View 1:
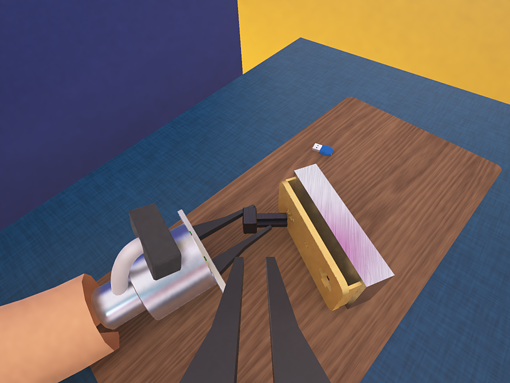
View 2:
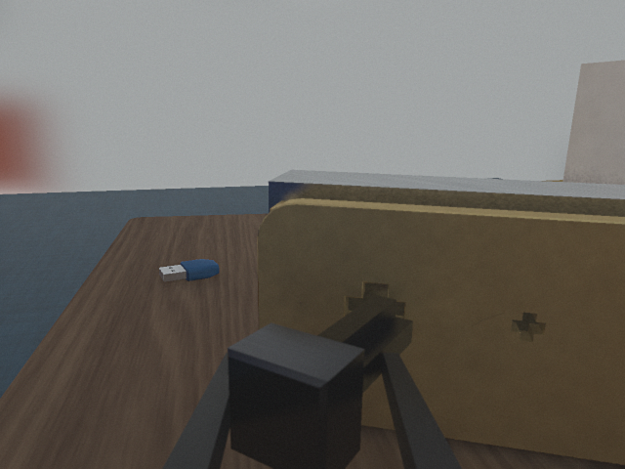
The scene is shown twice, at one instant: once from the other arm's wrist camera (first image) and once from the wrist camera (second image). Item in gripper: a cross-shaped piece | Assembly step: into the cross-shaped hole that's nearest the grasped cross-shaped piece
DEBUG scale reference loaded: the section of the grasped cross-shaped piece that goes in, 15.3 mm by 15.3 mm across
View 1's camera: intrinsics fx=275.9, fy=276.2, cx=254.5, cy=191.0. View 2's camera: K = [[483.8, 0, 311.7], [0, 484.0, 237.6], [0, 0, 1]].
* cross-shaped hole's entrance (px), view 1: [290, 215]
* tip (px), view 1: [286, 219]
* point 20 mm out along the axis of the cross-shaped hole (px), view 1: [274, 221]
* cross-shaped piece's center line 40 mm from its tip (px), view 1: [251, 220]
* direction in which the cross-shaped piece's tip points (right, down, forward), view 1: [1.00, -0.02, 0.00]
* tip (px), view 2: [384, 324]
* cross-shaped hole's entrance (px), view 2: [374, 311]
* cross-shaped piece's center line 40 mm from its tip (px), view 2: [300, 396]
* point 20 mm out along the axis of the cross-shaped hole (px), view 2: [366, 345]
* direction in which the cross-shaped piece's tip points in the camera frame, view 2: [0.53, -0.20, 0.83]
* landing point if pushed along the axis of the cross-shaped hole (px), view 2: [385, 315]
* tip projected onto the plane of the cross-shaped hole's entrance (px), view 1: [291, 218]
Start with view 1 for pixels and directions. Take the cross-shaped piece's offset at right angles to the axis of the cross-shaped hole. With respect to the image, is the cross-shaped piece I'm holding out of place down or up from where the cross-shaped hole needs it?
down
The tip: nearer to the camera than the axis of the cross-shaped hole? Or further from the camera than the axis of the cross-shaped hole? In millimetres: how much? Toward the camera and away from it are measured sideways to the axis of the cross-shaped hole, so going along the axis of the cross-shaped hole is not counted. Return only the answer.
nearer, 0.9 mm
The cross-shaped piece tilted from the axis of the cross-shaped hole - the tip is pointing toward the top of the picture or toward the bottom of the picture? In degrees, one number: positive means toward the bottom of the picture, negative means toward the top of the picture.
+18
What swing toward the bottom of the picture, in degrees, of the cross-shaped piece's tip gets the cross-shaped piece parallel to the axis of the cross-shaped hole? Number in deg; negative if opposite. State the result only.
-18
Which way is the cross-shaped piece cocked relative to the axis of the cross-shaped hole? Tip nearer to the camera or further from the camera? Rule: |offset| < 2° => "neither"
nearer
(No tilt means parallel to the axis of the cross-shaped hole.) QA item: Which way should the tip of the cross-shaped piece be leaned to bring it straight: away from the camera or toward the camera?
The tip should be leaned 8° away from the camera.
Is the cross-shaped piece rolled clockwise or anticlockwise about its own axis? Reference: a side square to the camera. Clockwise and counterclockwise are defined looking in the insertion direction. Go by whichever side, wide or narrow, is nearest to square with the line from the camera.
anticlockwise
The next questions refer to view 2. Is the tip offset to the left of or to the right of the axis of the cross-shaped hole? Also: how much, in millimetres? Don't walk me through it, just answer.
right, 3.3 mm
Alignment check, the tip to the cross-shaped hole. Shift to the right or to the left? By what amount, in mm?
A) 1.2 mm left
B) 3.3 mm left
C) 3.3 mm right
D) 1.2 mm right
B
